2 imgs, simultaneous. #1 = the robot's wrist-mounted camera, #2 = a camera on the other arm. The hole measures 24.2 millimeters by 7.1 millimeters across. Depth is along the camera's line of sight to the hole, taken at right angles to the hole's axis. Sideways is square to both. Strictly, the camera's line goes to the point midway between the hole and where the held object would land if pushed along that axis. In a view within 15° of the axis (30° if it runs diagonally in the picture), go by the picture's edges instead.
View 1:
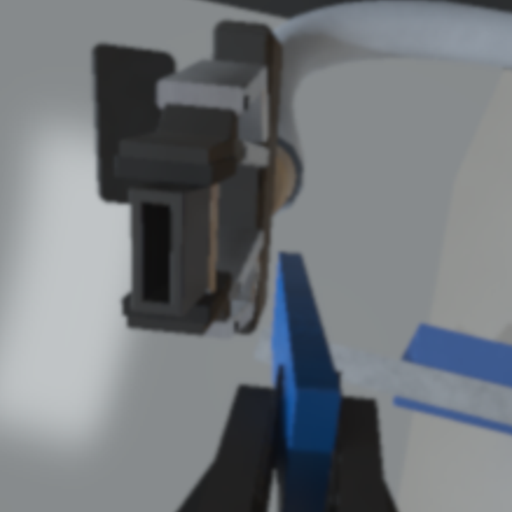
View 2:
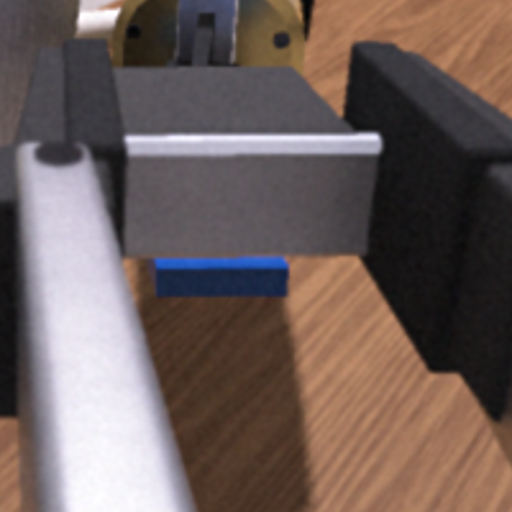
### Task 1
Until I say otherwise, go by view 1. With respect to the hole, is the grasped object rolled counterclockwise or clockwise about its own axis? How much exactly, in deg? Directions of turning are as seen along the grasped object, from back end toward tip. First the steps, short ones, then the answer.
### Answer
Across its tip, its midline runs from (274, 296) to (297, 298)
Matched to the hole, that would run from (274, 296) to (297, 298)
So it's rolled about 0°
Answer: 0°

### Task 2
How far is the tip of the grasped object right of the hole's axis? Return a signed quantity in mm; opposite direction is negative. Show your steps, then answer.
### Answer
Tip at (286, 297), hole at (156, 254)
Gap along the axis ≈ 0.9 mm
Pushed straight in, it lands at (286, 296)
Its miss has a component of 127.8 px right
Scale that way ≈ 4.04 px/mm
Offset = 127.8 / 4.04 = 31.6 mm
Answer: 31.6

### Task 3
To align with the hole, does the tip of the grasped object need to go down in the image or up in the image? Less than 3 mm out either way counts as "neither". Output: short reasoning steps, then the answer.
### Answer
Tip at (286, 297), hole at (156, 254)
Gap along the axis ≈ 0.9 mm
Pushed straight in, it lands at (286, 296)
Its miss has a component of 40.7 px down in the image
Scale that way ≈ 4.04 px/mm
Offset = 40.7 / 4.04 = 10.1 mm
Answer: up

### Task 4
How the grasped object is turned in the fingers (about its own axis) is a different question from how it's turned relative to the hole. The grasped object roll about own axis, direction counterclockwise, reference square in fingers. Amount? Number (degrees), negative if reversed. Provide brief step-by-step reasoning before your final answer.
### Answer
Across its tip, its midline runs from (274, 296) to (297, 298)
Square in the fingers, that would run from (274, 296) to (297, 298)
So it's rolled about 0°
Answer: 0

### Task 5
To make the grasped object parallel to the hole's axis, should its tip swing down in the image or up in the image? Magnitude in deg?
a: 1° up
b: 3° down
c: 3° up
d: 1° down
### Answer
b

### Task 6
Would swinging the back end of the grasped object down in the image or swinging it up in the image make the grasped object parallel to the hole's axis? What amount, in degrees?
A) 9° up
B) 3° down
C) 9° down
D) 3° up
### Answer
D

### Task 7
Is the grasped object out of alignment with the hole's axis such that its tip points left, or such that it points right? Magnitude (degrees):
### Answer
left, 7°

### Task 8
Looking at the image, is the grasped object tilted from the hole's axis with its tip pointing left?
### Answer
yes
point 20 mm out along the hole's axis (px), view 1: (128, 270)
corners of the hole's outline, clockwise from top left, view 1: (141, 202), (171, 205), (170, 304), (142, 301)
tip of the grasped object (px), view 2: (222, 282)
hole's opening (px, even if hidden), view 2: (193, 105)
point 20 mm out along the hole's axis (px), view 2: (172, 67)
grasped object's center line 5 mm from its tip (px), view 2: (217, 270)
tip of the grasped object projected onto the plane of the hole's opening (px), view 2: (223, 285)

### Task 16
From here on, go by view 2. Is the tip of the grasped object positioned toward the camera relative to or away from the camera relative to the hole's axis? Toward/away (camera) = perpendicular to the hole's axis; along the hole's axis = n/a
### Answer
away
